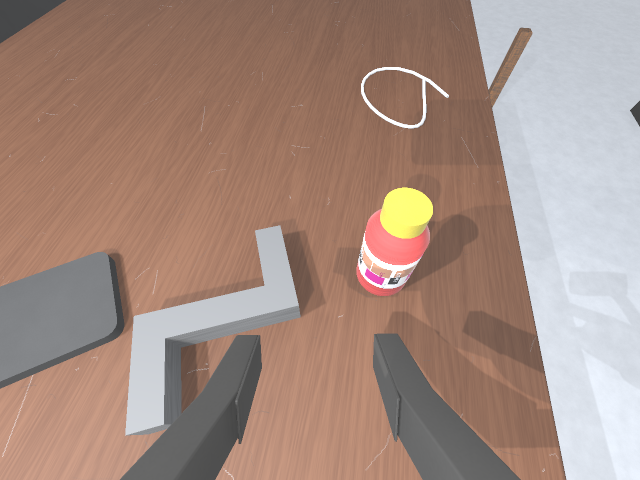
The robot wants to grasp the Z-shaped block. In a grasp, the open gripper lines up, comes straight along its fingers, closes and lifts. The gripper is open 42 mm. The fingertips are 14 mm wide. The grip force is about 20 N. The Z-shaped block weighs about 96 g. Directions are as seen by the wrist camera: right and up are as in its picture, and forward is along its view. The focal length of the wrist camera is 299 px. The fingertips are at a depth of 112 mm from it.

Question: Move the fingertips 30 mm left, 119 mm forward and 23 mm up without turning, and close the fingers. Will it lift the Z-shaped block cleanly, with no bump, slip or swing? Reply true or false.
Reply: true
